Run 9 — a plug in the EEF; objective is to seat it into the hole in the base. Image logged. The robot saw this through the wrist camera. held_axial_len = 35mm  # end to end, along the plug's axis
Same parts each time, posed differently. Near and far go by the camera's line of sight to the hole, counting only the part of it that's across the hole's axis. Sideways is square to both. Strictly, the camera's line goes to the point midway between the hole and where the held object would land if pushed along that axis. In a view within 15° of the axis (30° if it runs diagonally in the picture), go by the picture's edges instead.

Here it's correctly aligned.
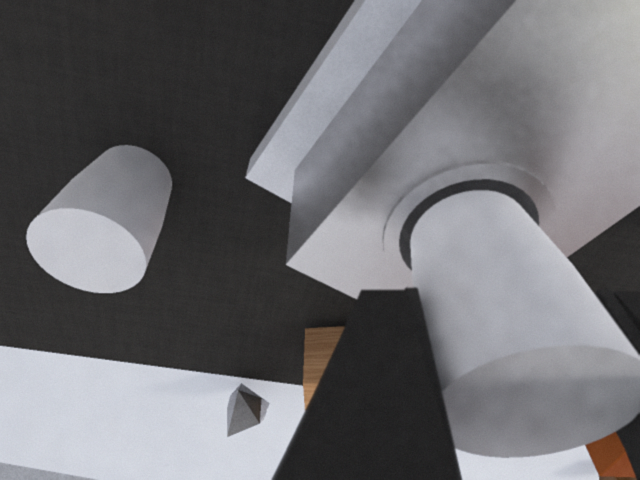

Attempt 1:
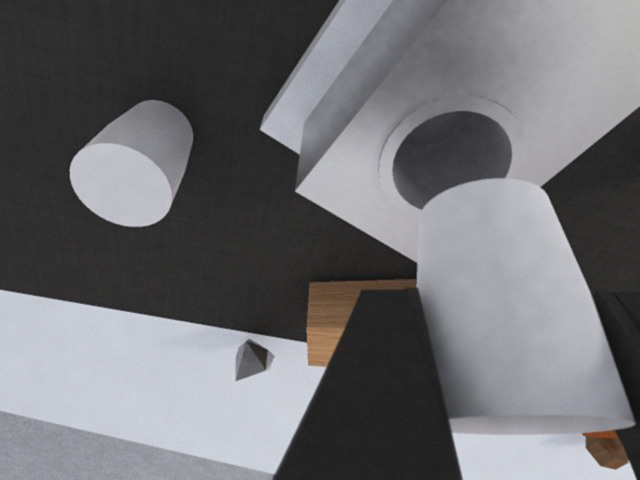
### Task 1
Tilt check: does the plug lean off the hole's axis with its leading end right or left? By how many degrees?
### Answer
right, 10.4°
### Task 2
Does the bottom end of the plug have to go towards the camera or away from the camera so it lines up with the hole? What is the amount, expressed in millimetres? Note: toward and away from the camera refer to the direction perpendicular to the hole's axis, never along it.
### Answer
away, 3.1 mm

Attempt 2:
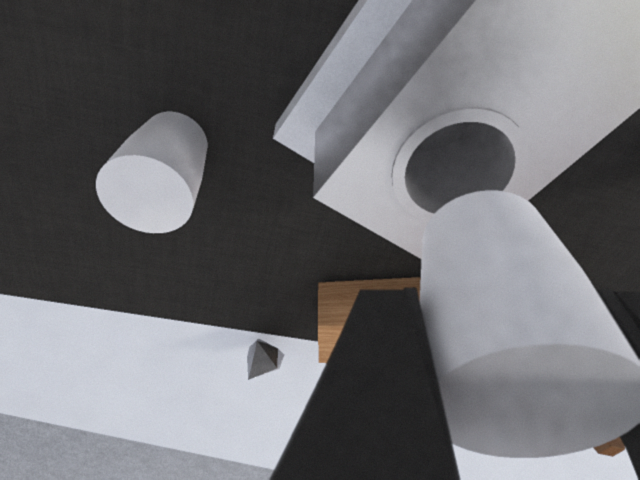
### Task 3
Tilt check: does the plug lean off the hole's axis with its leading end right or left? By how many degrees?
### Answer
right, 4.3°
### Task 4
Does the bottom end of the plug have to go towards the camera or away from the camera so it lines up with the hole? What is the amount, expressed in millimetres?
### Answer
away, 3.0 mm

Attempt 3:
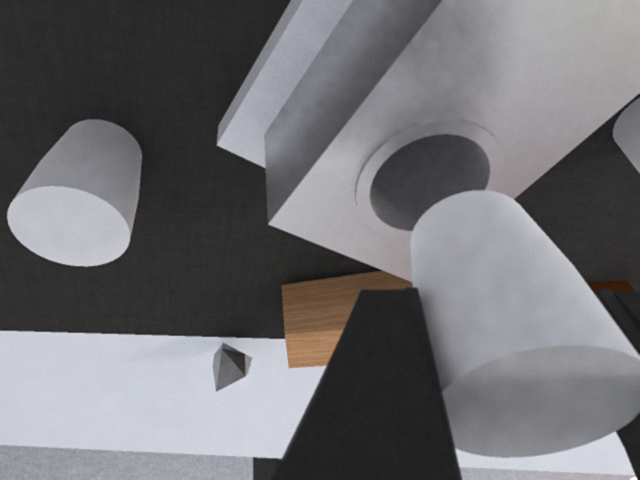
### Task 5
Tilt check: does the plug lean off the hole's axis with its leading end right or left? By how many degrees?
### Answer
right, 3.3°
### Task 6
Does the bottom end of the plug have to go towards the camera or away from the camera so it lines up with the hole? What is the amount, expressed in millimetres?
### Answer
towards, 1.7 mm

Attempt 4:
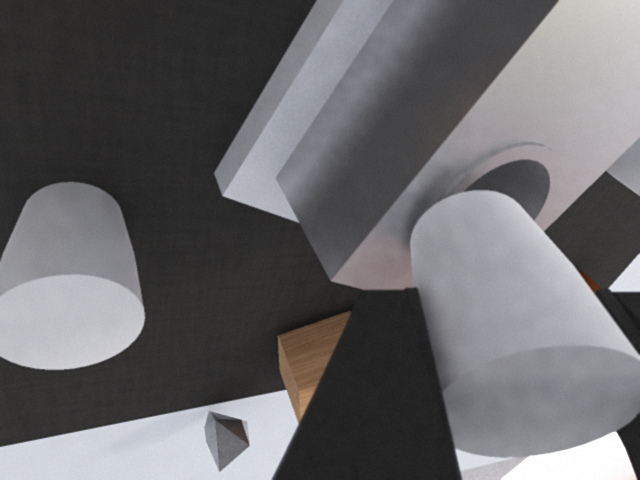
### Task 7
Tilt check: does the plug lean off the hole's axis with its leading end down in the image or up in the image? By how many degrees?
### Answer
up, 13.4°
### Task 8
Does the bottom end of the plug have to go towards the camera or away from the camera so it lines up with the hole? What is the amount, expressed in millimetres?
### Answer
away, 7.0 mm

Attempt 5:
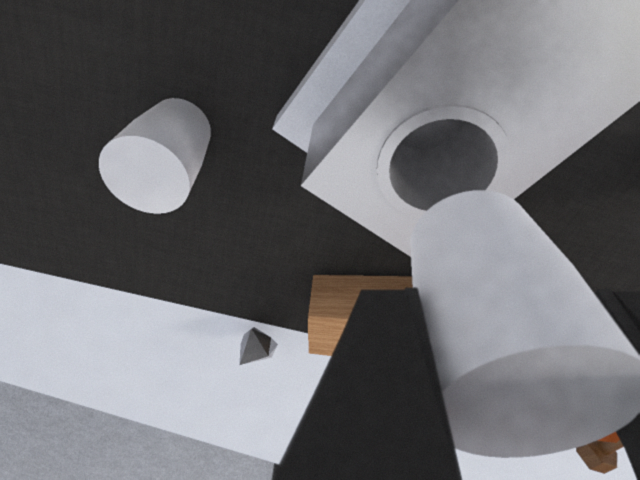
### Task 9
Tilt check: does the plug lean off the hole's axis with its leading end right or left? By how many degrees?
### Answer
left, 3.5°
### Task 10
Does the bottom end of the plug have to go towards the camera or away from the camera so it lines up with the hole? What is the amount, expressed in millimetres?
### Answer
away, 2.1 mm

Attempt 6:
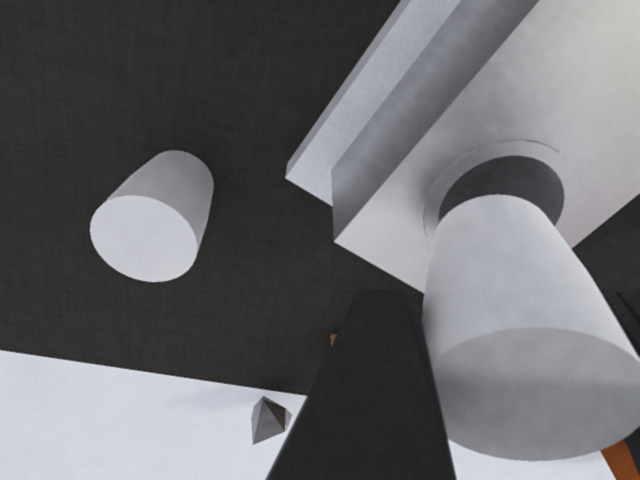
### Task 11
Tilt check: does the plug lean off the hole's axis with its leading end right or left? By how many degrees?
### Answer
right, 9.0°

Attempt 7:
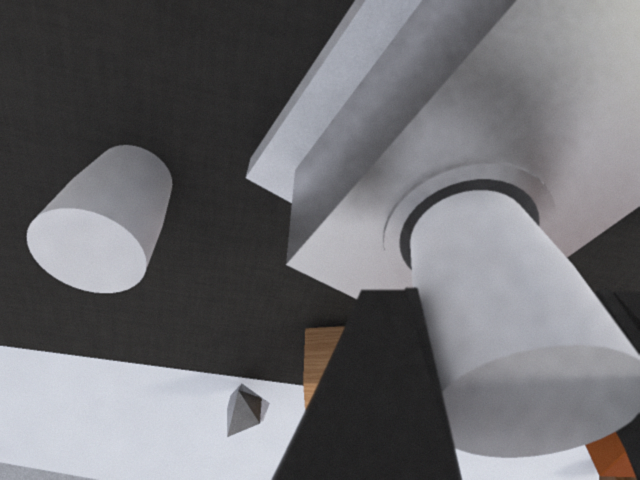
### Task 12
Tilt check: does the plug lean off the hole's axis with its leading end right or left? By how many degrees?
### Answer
0.0°
